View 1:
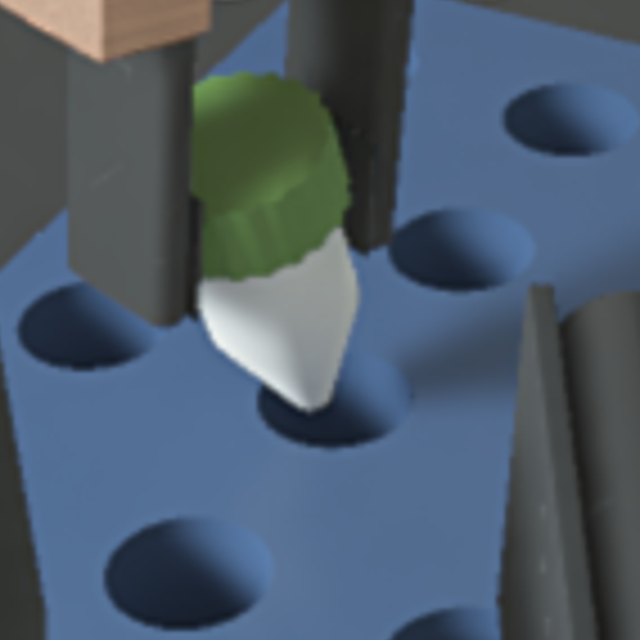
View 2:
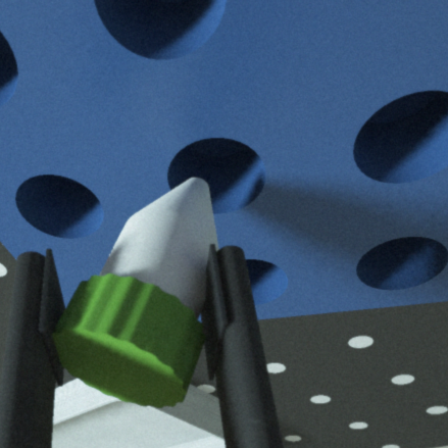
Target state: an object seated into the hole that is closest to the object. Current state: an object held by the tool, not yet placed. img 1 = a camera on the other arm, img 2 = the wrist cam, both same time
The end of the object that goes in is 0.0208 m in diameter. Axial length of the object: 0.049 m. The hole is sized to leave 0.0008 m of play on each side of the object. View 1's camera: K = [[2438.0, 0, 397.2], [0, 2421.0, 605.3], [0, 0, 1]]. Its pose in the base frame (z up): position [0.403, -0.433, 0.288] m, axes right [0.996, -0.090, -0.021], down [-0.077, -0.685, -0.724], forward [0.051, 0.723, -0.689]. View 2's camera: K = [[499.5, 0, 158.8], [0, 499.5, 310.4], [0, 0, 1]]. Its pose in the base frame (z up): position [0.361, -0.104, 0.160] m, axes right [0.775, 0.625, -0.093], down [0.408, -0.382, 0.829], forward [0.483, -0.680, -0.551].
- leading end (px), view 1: x=312, y=394
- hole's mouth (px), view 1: x=334, y=398
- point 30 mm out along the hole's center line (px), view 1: x=326, y=224
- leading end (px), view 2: x=197, y=186
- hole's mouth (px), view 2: x=216, y=178
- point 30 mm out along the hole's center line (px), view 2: x=211, y=283
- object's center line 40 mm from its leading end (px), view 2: x=134, y=330
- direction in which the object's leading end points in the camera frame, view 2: [0.33, -0.79, 0.51]
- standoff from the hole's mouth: 3.0 mm
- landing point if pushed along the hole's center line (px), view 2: x=198, y=177
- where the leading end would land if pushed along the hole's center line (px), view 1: x=313, y=411

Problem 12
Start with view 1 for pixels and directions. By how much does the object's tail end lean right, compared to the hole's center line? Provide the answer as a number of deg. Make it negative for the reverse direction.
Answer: -10

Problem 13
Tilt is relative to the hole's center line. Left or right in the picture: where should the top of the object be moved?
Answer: Right

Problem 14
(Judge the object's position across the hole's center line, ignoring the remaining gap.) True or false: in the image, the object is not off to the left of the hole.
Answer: False

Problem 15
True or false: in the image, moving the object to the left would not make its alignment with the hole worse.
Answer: False

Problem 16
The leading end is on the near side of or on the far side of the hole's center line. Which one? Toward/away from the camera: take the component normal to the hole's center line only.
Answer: near side

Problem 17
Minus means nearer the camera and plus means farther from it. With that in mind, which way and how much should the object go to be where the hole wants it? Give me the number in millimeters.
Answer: +2.6 mm

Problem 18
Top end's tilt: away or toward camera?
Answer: toward

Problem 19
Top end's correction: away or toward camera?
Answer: away

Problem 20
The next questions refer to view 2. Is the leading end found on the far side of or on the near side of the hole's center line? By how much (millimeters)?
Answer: near side, 0.2 mm

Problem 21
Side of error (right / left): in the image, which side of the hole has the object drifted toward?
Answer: Left
